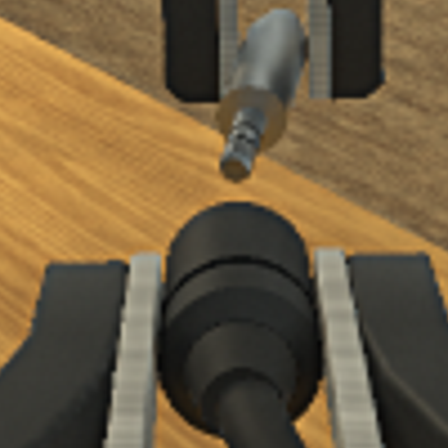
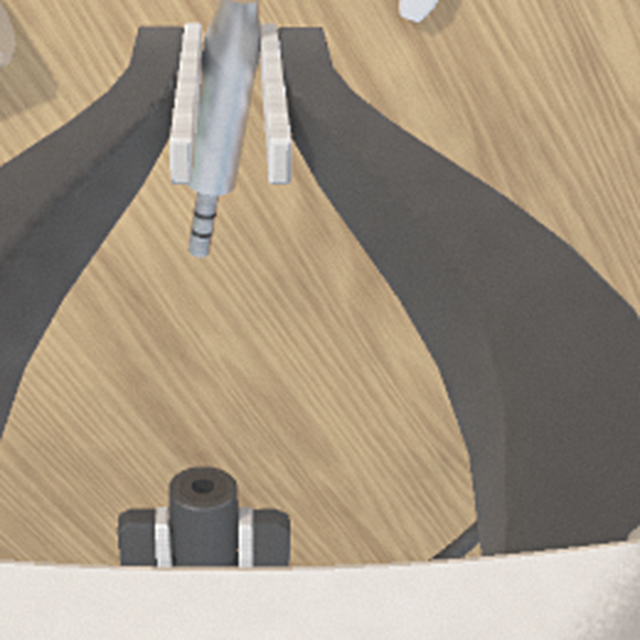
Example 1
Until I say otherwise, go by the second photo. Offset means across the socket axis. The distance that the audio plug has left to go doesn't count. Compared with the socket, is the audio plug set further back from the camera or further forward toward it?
Further back
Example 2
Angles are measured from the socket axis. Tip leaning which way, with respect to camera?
Away from the camera.
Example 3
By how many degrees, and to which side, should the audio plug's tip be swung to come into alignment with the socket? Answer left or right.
7.9 degrees, right
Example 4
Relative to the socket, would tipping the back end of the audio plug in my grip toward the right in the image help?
No
